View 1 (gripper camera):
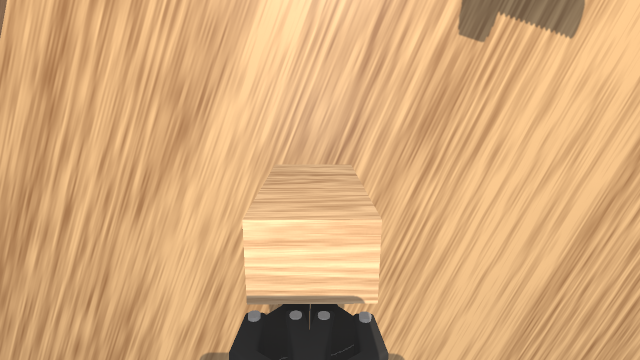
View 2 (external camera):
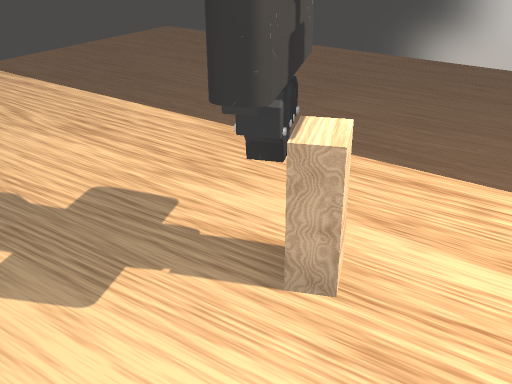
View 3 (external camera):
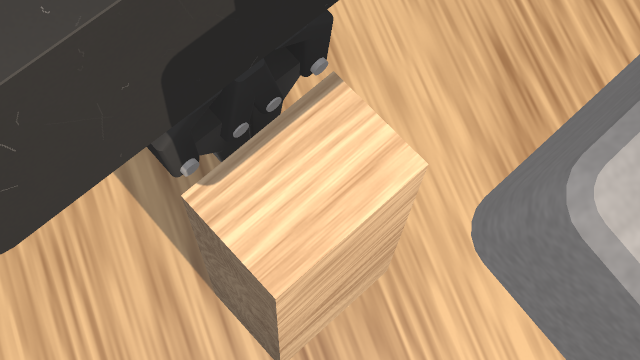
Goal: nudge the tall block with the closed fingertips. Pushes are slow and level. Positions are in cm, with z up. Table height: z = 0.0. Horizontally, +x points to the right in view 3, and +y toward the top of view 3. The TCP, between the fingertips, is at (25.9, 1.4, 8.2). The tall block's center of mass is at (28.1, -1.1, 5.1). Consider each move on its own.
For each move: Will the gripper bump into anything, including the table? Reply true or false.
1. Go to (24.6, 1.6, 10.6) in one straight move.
false
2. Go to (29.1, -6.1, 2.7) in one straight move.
true
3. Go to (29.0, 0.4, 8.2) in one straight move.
true
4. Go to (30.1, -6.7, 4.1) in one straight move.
true
